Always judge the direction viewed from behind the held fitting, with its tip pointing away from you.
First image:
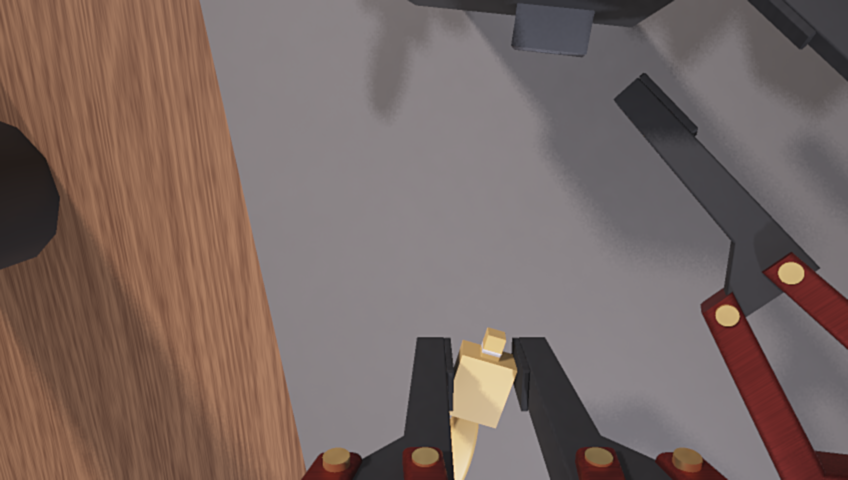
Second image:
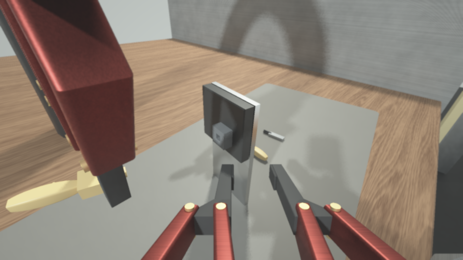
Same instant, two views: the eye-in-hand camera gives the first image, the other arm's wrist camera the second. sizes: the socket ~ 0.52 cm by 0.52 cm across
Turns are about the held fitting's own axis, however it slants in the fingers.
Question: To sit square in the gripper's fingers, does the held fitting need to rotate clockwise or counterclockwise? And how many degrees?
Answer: 5 degrees clockwise
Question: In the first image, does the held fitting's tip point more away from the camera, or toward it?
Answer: Toward
